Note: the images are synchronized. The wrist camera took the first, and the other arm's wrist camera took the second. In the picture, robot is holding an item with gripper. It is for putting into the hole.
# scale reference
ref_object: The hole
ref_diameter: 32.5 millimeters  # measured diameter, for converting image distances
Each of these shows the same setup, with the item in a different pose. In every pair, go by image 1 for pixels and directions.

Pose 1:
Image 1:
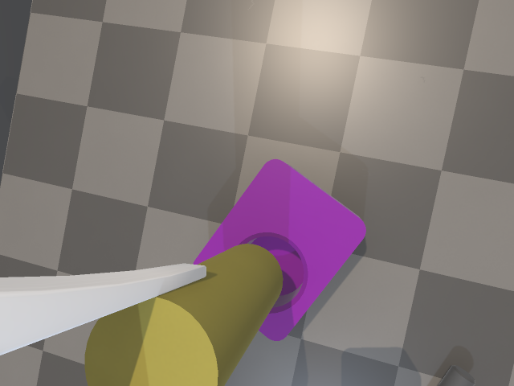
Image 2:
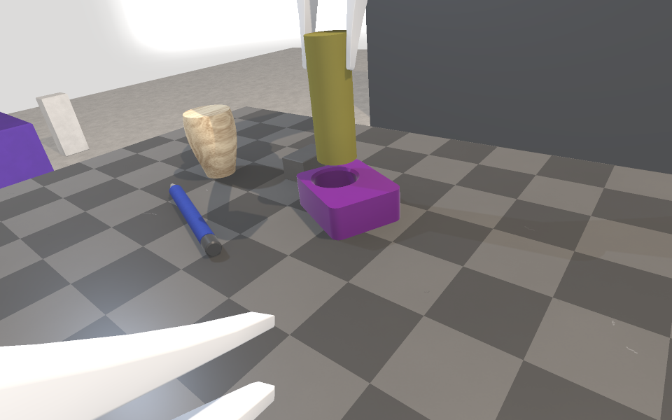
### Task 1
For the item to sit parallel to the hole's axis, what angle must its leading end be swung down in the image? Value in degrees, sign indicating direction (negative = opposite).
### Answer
0.0
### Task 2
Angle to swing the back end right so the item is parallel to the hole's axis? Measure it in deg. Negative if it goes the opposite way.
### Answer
0.0
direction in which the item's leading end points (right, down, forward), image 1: [0.20, 0.00, 0.98]

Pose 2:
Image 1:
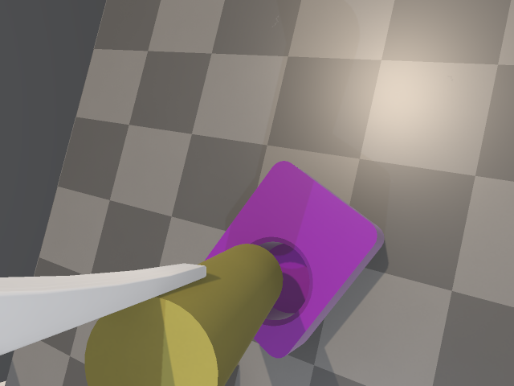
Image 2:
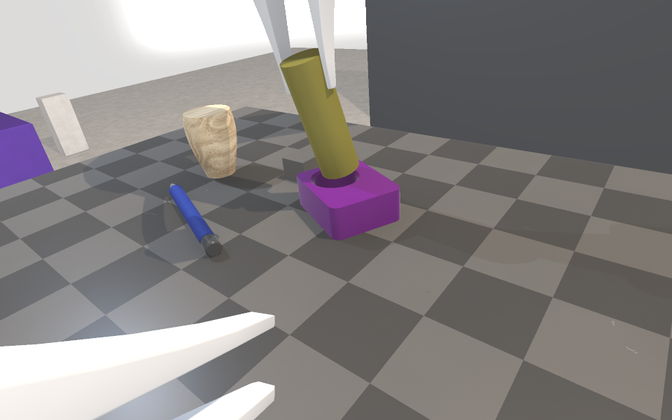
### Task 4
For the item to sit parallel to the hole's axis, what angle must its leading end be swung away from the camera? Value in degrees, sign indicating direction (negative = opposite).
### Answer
-10.3
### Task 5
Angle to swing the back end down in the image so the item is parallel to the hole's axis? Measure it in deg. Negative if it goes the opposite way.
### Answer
-10.4
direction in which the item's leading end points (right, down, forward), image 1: [0.20, 0.00, 0.98]

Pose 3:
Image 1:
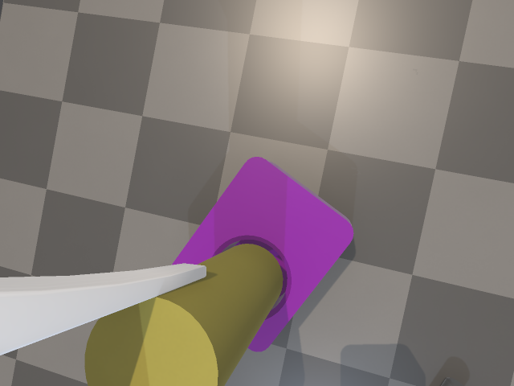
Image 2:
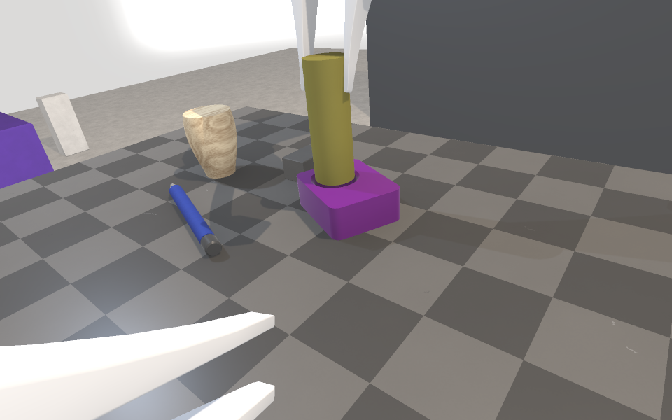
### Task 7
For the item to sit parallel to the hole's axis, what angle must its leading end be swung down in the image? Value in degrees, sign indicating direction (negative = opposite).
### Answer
0.0
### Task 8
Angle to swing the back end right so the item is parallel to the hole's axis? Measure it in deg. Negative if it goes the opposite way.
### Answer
0.0
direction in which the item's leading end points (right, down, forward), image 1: [0.20, 0.00, 0.98]

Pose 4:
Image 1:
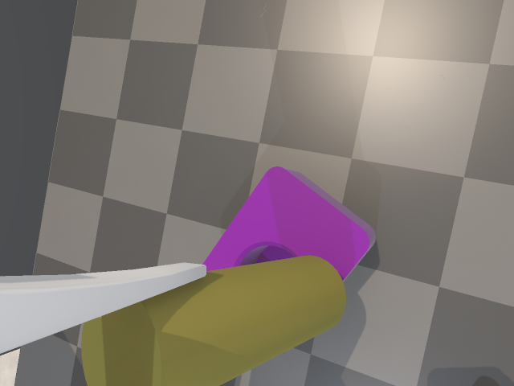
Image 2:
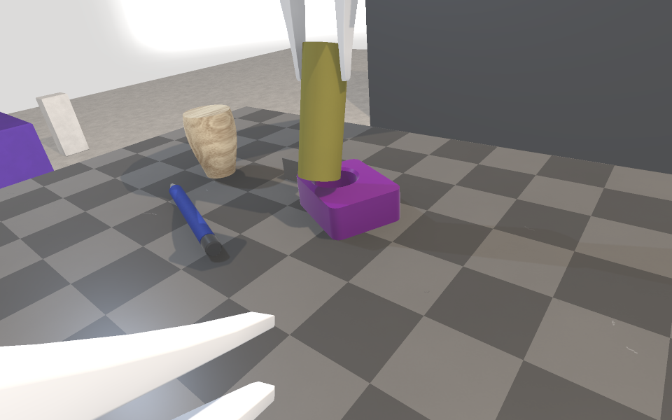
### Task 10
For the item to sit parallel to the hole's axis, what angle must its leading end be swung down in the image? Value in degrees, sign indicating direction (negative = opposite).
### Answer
-1.7
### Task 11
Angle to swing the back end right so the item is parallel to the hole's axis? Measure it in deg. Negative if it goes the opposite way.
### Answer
14.5
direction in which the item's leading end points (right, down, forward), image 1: [0.59, 0.05, 0.81]

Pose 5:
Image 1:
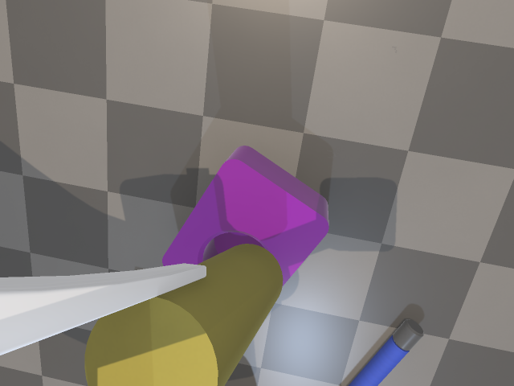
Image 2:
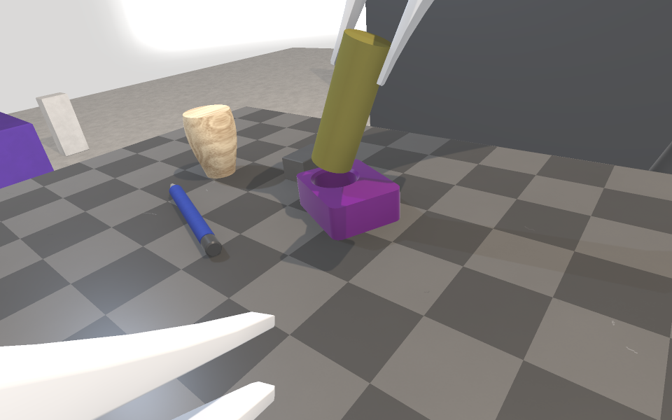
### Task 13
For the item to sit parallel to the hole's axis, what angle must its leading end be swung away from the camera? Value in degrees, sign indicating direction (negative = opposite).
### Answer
-18.1
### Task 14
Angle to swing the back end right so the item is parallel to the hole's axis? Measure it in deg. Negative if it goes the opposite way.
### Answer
10.0
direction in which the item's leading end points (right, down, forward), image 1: [0.20, 0.00, 0.98]

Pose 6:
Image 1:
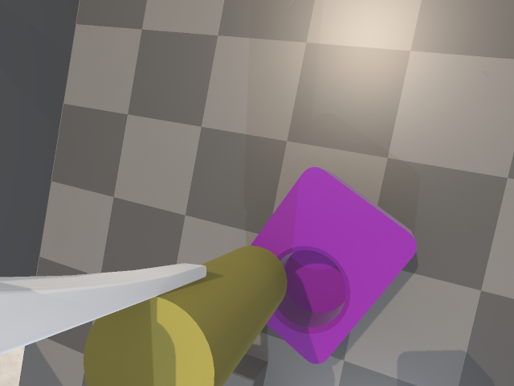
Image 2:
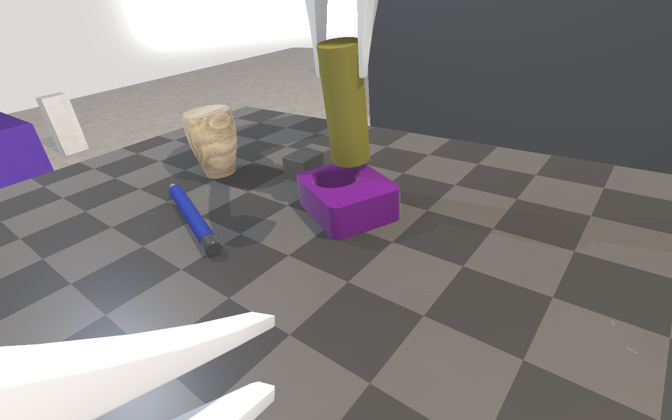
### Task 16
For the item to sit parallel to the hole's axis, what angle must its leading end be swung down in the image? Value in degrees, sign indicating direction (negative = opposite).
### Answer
-0.6
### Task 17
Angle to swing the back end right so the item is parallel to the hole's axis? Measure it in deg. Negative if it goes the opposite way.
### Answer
-5.9
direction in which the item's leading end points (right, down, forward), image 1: [0.22, 0.01, 0.97]
